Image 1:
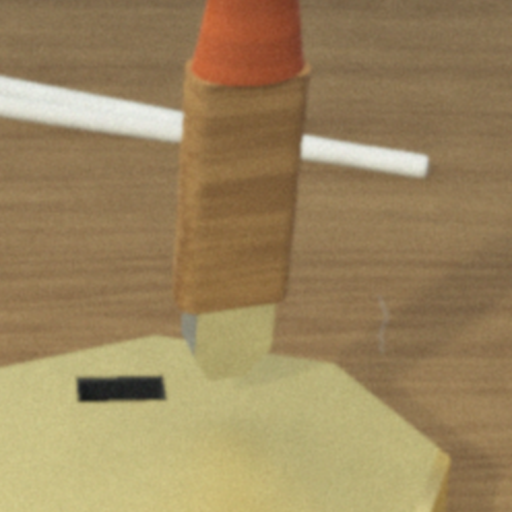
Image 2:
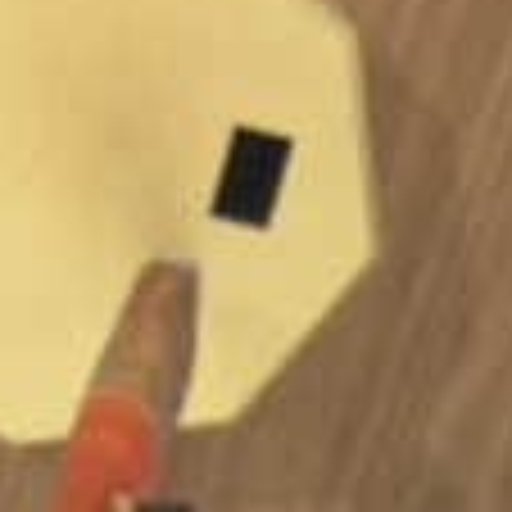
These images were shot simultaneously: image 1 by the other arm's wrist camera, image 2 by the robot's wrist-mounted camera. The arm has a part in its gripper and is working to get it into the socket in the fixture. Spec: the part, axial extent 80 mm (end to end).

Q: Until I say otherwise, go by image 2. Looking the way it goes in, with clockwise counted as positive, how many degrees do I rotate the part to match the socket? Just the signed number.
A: +13
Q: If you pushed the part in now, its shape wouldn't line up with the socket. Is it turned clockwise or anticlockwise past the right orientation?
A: It's turned anticlockwise past it.
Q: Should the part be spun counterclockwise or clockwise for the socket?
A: Clockwise
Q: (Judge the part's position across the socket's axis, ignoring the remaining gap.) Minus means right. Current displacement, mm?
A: 10.4 mm
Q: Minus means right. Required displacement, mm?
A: -10.4 mm
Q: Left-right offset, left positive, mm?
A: 10.4 mm
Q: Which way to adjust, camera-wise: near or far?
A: Near.
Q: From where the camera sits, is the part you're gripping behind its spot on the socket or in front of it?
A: Behind
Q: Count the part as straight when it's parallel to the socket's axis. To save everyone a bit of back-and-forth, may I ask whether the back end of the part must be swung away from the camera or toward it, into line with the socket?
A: Away
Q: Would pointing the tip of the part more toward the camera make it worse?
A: No
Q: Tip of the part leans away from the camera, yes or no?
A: Yes
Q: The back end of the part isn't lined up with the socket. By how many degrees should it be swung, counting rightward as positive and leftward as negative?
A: +10°
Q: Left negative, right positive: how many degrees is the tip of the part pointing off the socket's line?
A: 10°
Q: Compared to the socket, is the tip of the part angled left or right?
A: Right.
